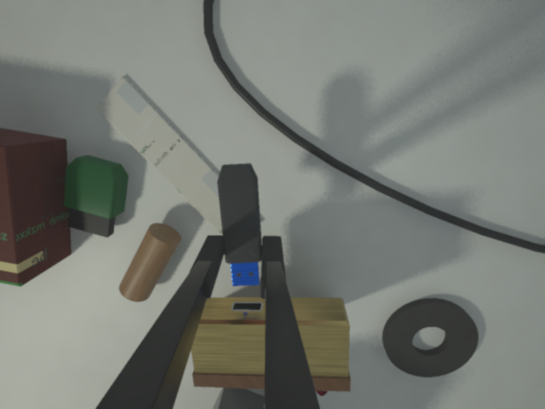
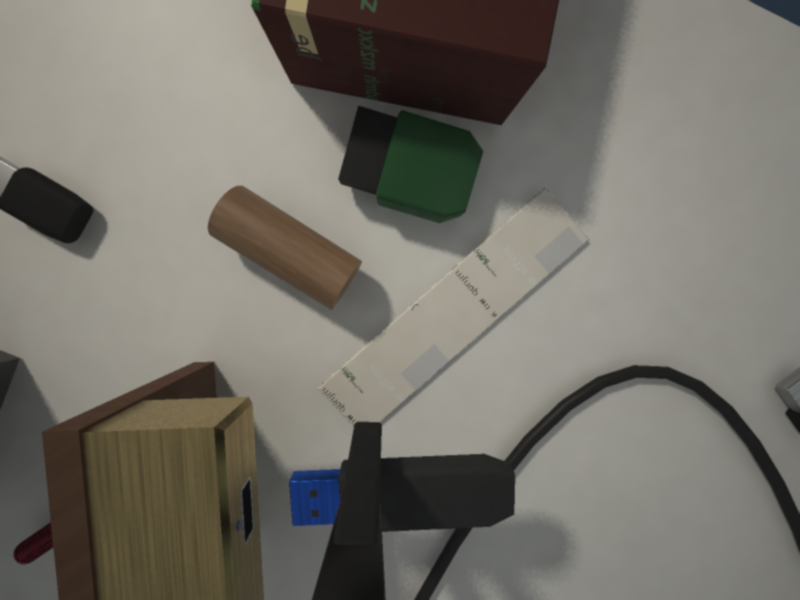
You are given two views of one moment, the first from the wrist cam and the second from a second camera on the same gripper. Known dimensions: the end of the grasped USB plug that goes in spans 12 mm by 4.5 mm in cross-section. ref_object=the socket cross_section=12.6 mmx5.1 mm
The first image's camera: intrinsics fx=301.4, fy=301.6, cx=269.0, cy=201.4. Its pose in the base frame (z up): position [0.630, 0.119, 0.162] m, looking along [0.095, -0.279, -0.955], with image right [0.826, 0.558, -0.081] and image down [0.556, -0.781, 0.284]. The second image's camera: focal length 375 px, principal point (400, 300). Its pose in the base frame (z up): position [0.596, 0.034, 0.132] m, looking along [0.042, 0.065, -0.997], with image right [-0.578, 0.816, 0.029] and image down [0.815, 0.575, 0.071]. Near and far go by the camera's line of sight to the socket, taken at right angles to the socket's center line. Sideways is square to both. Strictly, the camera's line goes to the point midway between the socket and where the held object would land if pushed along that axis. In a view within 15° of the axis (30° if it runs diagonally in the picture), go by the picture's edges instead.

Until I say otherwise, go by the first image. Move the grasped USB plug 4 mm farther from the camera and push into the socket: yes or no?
No. That move goes the wrong way. Roll the grasped USB plug 5 degrees clockwise, as seen from its back end. Shift the grasped USB plug 4 mm closer to the camera. Then guide it straight in.
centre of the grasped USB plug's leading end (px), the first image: (246, 283)
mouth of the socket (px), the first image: (247, 306)
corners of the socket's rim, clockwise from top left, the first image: (234, 302), (261, 303), (260, 310), (232, 309)
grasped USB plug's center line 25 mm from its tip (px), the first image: (242, 231)
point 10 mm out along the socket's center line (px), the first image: (245, 286)
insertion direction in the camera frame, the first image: [0.05, 0.96, 0.28]
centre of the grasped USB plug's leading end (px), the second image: (292, 498)
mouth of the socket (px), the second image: (247, 510)
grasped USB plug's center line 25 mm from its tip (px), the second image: (394, 493)
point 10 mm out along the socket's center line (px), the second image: (290, 508)
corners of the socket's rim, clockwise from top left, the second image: (249, 478), (252, 528), (244, 543), (241, 490)
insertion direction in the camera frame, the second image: [-1.00, 0.03, -0.03]
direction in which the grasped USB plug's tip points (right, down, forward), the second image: [-1.00, 0.03, -0.03]
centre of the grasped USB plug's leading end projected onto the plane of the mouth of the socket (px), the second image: (252, 500)
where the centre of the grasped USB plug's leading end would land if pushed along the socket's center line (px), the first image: (247, 301)
